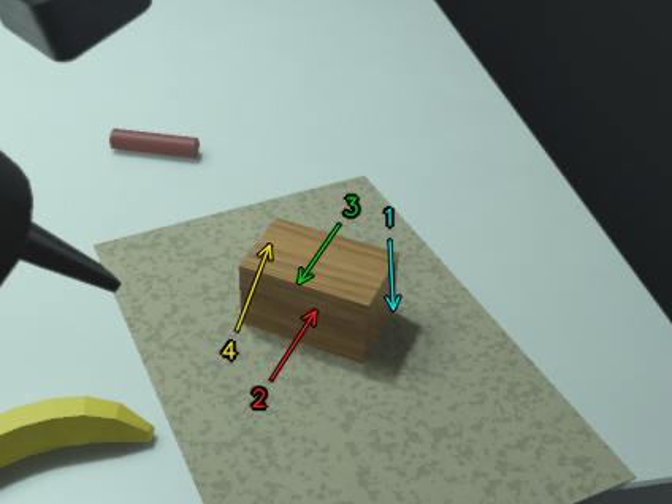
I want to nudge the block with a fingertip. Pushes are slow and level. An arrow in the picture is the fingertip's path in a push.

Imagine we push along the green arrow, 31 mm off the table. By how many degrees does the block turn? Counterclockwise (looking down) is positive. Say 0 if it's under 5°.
36
